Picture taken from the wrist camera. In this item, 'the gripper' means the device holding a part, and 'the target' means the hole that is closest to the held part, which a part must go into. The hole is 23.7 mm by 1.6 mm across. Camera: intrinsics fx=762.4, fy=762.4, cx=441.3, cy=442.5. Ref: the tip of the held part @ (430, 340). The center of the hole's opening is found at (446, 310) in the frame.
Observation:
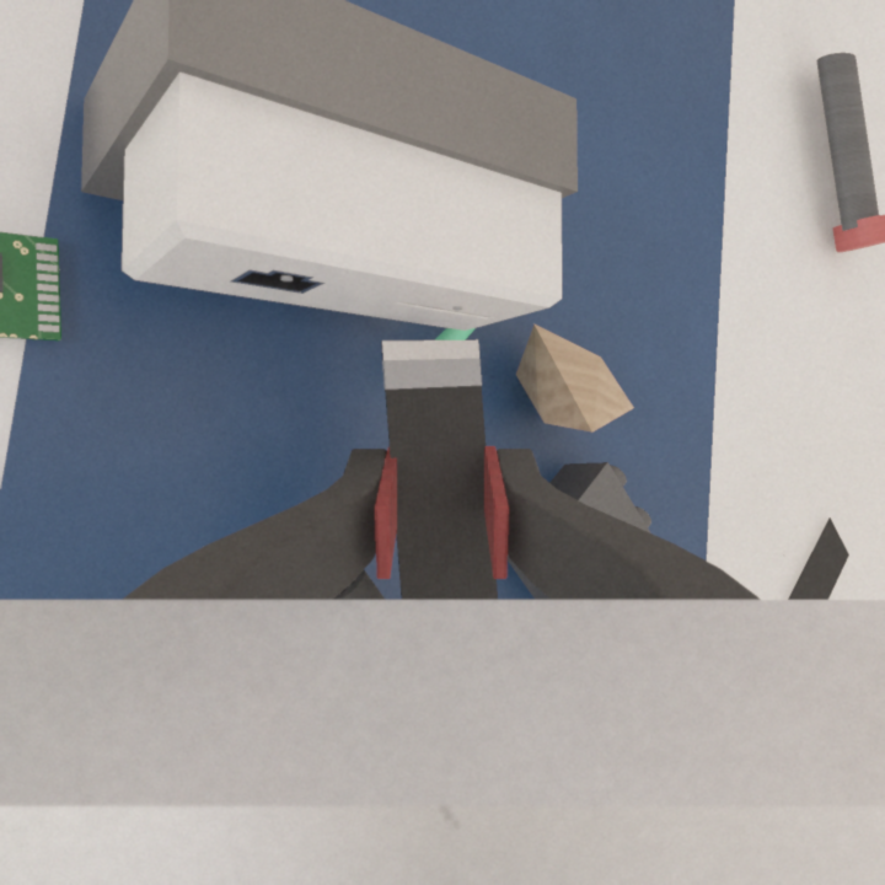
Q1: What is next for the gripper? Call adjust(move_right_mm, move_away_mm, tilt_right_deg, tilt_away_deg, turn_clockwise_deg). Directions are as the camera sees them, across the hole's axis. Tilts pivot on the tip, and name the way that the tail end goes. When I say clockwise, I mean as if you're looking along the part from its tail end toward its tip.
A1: adjust(3.3, -5.2, -4, -3, 10)

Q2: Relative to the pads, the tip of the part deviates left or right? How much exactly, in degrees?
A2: left, 4°

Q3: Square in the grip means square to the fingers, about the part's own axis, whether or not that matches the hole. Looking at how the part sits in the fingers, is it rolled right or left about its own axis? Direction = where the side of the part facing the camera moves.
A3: right
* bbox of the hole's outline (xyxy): [396, 301, 492, 318]
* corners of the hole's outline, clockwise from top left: (396, 303), (400, 301), (492, 317), (487, 318)
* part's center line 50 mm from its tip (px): (449, 572)
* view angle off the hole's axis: 77°
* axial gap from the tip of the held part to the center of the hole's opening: 5.4 mm
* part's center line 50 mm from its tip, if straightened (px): (430, 575)
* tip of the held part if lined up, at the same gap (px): (446, 336)
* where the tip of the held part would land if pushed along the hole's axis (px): (430, 316)
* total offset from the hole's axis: 6.1 mm
